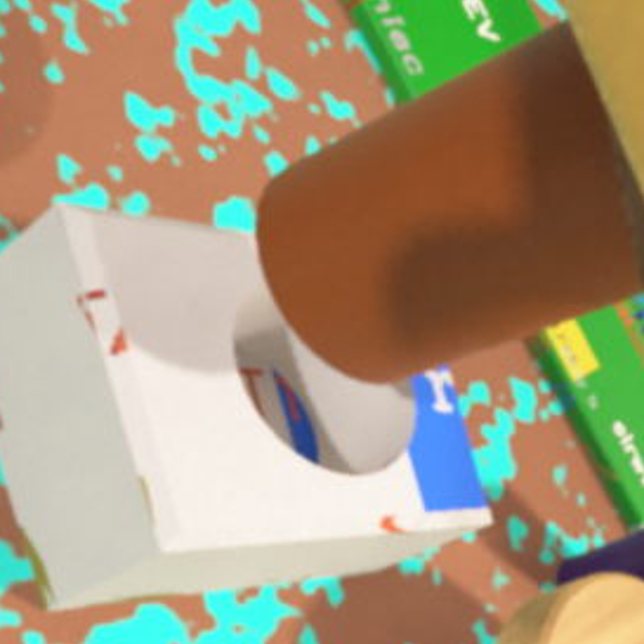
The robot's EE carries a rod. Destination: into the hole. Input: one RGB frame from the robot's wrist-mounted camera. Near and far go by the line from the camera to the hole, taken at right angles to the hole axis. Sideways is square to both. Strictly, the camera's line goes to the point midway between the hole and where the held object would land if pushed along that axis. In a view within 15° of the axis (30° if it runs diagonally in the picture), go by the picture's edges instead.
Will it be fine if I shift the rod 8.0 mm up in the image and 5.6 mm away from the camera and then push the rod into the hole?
No. That move goes the wrong way. Swing the rod's back end 6 degrees up in the image, pivoting on its tip. Shift the rod 8.0 mm down in the image and 5.6 mm away from the camera. Then guide it straight in.
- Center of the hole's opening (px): (330, 376)
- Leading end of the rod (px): (353, 275)
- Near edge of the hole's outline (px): (262, 420)
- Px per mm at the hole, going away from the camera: 5.9
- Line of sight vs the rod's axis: 47 degrees
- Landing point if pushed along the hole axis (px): (258, 335)
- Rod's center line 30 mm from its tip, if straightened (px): (545, 152)
